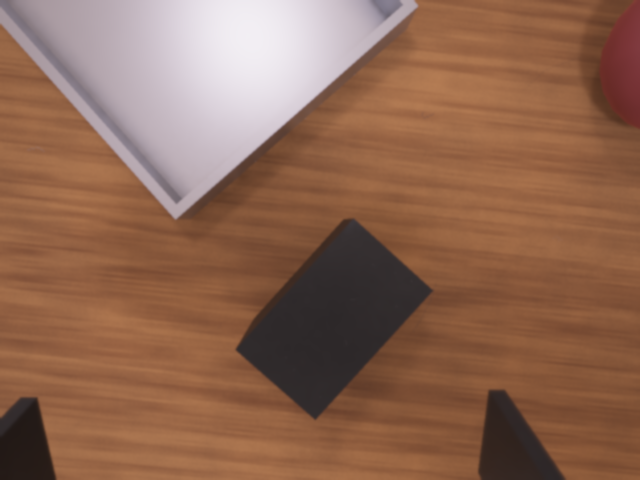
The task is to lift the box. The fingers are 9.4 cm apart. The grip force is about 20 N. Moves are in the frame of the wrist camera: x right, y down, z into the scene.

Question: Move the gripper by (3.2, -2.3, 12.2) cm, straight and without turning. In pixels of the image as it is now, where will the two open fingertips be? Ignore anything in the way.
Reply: (266, 279) and (454, 277)

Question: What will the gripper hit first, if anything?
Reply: The box

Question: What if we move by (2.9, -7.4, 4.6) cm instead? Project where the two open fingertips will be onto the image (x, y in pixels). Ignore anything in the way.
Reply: (227, 143) and (517, 141)
